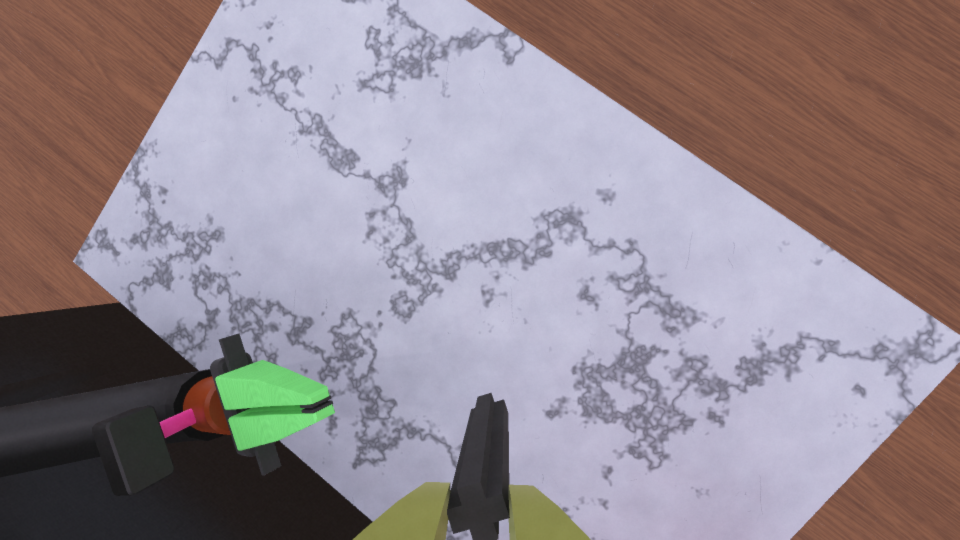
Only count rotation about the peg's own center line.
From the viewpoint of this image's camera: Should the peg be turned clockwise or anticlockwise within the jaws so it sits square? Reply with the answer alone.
Clockwise
